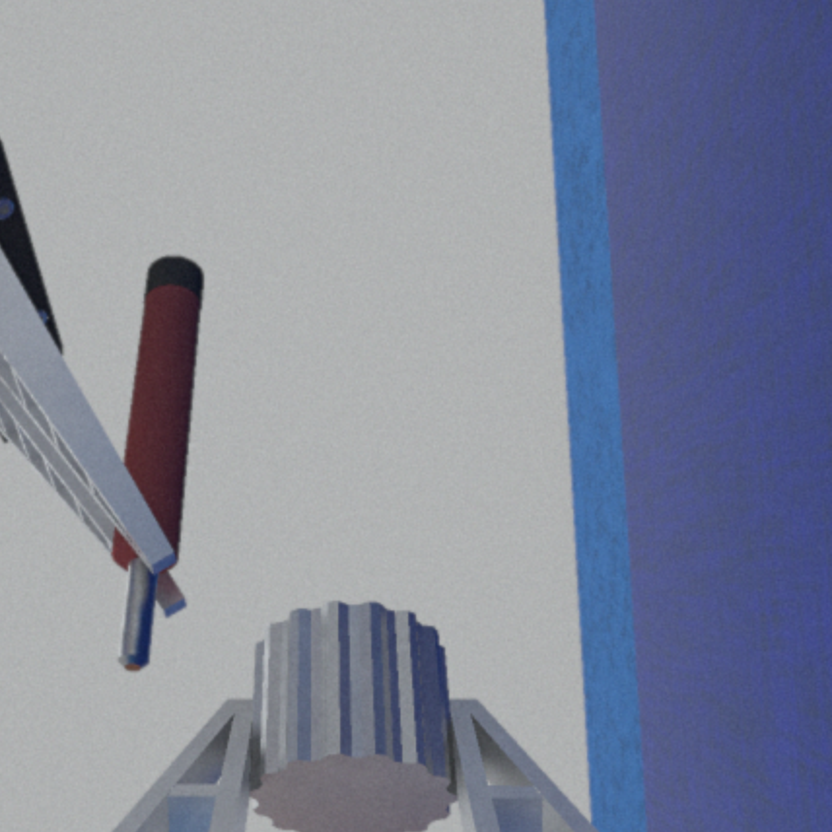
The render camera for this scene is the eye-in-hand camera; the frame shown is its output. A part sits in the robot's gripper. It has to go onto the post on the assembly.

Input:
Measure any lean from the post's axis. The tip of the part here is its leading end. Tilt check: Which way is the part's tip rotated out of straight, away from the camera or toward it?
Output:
The tip is rotated 3° away from the camera.
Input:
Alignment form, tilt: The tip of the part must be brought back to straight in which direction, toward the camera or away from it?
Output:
The tip must be brought back 3° toward the camera.
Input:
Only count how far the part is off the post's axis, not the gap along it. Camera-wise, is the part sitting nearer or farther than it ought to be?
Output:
nearer
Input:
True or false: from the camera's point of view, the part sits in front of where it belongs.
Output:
True
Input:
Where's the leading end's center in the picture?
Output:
(349, 653)
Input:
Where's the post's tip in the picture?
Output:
(132, 667)
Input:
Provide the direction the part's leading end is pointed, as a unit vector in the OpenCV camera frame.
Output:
[0.03, -0.74, 0.67]
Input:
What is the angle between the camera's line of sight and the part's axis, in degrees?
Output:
59
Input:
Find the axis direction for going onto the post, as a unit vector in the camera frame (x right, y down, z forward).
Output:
[0.03, -0.78, 0.62]
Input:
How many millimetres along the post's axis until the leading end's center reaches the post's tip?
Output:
27.8 mm
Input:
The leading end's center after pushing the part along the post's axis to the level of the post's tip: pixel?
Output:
(346, 457)
